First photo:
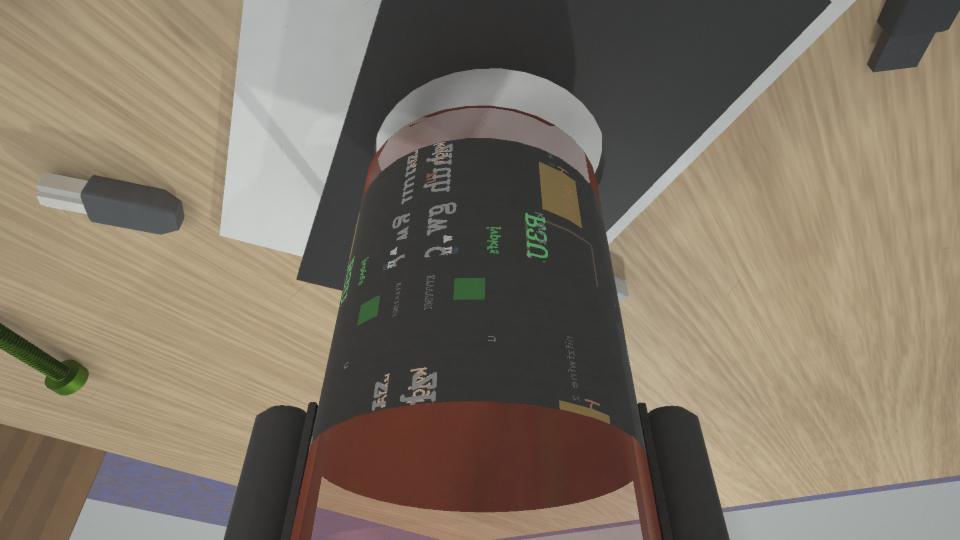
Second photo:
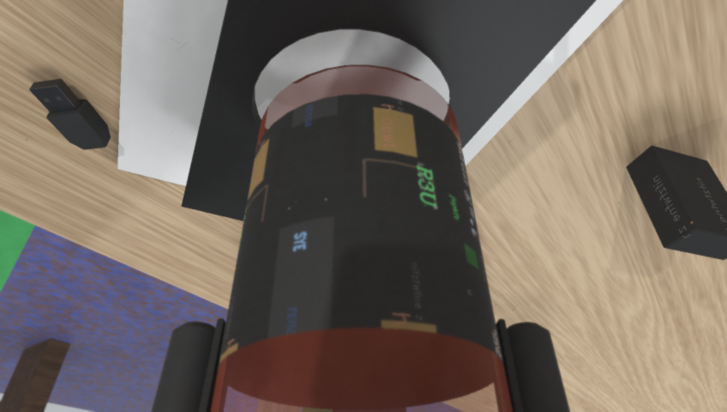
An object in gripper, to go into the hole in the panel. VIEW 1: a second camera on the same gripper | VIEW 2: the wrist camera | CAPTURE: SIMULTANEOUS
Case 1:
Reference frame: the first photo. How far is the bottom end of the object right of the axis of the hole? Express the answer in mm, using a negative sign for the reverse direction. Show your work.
Leading end at (481, 198), hole at (489, 172)
Gap along the axis ≈ 10.2 mm
Pushed straight in, it lands at (481, 171)
Its miss has a component of 7.8 px left
Scale that way ≈ 3.64 px/mm
Offset = 7.8 / 3.64 = 2.1 mm
Final answer: -2.1

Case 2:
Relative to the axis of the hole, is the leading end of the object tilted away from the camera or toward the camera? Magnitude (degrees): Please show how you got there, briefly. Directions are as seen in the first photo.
Leading end at (481, 198)
50 mm back along its center line: (478, 370)
If it were straight, that would be at (480, 371)
The difference has a component of 1.5 px toward the camera
At about 2.21 px/mm, that's 1.5 / 2.21 = 0.7 mm
Its tail end leans asin(0.7 / 50) = 1° that way, so its leading end points away from the camera
Final answer: away, 1 deg

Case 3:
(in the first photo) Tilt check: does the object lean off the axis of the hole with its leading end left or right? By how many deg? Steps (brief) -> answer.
Leading end at (481, 198)
50 mm back along its center line: (478, 370)
If it were straight, that would be at (480, 371)
The difference has a component of 2.1 px left
At about 4.87 px/mm, that's 2.1 / 4.87 = 0.4 mm
Its tail end leans asin(0.4 / 50) = 0° that way
Final answer: 0 deg
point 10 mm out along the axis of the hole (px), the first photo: (489, 198)
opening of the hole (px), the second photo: (352, 119)
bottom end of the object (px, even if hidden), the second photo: (359, 142)
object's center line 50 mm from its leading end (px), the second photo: (360, 292)
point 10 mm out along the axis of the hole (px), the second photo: (351, 141)
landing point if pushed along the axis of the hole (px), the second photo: (359, 119)

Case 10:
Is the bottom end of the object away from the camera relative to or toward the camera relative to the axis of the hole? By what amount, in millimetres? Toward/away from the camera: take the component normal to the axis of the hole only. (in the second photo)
away, 0.1 mm
